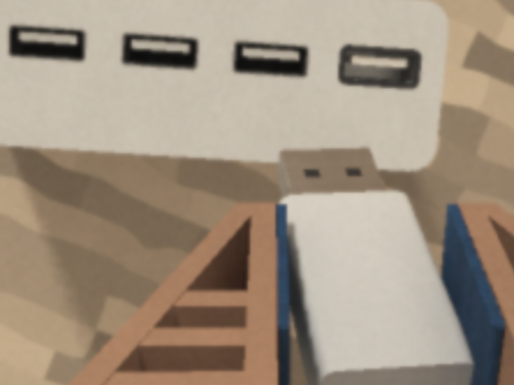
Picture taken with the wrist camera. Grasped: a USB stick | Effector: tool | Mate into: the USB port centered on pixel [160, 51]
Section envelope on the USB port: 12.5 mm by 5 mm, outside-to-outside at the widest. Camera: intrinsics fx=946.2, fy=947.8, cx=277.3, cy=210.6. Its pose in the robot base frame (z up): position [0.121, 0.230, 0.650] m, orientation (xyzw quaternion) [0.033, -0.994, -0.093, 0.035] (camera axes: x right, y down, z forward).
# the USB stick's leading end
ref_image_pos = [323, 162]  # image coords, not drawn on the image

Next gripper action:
Swing the USB stick's back end 5 degrees to the left and 26 degrees toward the top of the picture, pivoting on its tip. Twist it 4 degrees clockwise, as seen from its back end. Move the USB stick 23.5 mm to the left and 13.4 mm toward the top of the picture. Then slide it straight in.
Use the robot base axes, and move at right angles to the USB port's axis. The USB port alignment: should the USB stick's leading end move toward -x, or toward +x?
+x
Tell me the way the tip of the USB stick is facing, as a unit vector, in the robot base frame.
[0.11, -0.43, -0.89]
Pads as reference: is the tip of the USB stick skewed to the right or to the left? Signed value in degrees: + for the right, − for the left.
-8
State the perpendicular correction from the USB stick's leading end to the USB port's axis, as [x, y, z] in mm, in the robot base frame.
[24.4, -11.7, 0.0]
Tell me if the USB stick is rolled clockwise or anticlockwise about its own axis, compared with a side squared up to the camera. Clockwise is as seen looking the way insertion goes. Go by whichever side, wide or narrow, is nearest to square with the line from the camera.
clockwise
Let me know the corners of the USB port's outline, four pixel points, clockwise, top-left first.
[123, 33], [197, 39], [195, 68], [122, 63]
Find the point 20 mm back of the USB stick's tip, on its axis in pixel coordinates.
[353, 259]
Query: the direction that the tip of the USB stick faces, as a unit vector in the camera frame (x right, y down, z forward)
[-0.14, -0.60, 0.79]
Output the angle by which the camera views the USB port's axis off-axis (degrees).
4 degrees
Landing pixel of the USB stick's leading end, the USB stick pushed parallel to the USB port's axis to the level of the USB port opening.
[296, 129]
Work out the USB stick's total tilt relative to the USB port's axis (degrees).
27 degrees
